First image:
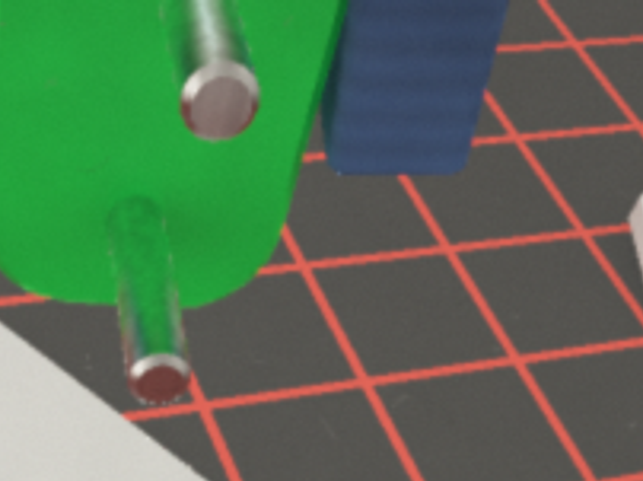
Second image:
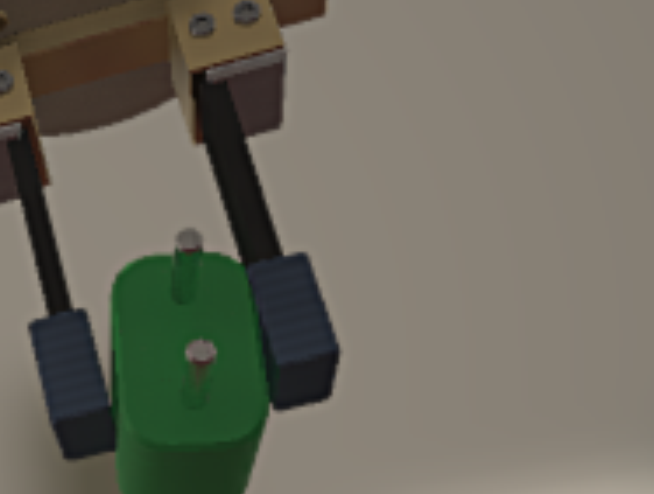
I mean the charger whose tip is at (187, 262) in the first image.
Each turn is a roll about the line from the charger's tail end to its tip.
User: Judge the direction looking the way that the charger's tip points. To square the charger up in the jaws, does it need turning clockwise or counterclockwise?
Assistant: clockwise
